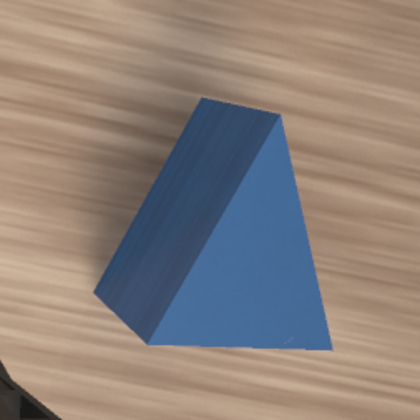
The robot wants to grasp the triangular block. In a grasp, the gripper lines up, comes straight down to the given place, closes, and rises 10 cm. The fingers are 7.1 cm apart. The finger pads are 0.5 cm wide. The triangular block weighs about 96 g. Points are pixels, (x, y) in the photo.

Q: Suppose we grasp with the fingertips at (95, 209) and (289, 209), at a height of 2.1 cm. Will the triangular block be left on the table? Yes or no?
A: No
